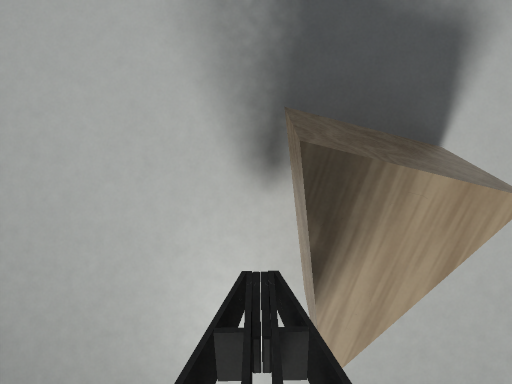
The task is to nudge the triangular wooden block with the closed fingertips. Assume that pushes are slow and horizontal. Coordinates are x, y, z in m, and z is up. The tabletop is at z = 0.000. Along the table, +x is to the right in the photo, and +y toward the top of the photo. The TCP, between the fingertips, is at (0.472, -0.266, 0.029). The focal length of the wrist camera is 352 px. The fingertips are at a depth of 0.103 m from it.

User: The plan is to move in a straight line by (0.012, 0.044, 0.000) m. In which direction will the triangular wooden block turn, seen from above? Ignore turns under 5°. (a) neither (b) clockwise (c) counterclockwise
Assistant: b

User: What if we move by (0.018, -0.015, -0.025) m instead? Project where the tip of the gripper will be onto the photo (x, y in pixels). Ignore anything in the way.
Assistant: (307, 278)
